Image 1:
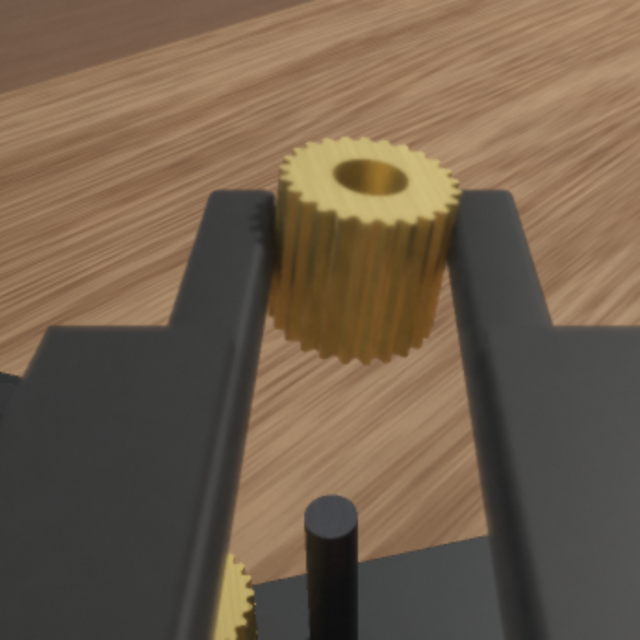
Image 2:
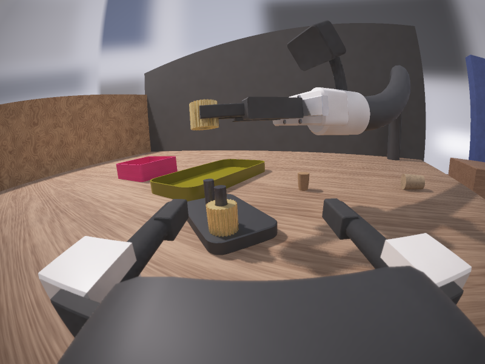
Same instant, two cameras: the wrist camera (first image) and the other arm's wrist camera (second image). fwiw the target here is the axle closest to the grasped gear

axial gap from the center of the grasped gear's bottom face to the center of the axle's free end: 46.4 mm
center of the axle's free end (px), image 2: (208, 179)

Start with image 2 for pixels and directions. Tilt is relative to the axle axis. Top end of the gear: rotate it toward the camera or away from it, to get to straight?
Toward

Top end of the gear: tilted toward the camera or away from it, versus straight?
Away

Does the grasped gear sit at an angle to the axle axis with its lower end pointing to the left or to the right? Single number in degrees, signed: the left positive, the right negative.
-1
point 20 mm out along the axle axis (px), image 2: (206, 158)
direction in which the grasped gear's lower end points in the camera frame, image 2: [0.08, 0.99, 0.13]
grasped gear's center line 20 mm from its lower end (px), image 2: (203, 106)
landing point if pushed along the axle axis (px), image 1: (352, 520)
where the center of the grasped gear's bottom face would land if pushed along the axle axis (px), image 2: (209, 178)
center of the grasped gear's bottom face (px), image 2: (205, 128)
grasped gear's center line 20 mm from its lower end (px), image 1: (367, 196)
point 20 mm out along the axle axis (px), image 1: (328, 433)
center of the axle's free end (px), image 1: (330, 515)
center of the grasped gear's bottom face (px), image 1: (350, 310)

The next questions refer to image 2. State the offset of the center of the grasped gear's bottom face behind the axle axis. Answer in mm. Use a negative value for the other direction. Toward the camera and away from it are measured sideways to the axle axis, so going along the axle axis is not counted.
3.9

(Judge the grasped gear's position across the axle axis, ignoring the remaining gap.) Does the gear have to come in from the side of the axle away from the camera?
Yes

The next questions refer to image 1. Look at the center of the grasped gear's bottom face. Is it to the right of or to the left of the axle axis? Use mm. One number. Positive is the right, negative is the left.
3.8
